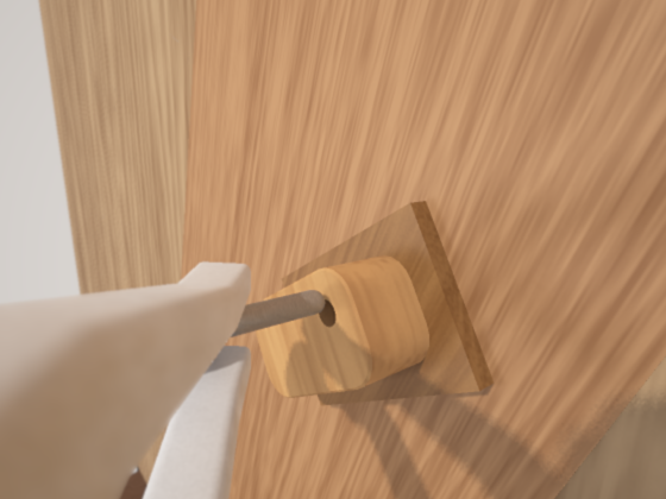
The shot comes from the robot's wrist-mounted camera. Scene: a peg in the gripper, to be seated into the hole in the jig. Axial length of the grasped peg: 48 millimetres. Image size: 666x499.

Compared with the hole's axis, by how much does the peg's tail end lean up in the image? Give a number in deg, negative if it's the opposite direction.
+1
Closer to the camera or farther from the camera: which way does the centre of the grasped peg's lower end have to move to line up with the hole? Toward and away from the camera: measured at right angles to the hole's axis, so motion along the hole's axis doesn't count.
Farther
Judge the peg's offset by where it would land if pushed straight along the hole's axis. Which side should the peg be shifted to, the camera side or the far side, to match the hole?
The far side, 1.8 mm.
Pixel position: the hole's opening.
[326, 313]
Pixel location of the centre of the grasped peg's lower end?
[322, 299]
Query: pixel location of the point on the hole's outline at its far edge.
[319, 315]
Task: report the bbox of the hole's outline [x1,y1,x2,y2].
[318, 299, 335, 327]
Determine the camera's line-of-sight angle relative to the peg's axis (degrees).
54°
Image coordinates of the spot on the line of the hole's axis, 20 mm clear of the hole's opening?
[260, 332]
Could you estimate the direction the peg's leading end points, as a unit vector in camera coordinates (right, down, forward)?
[0.80, -0.15, 0.59]
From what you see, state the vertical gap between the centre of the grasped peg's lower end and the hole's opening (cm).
0.16 cm
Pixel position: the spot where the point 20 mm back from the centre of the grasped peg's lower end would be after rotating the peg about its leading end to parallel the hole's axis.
[254, 317]
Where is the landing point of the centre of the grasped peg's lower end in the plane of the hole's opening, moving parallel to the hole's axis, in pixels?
[326, 298]
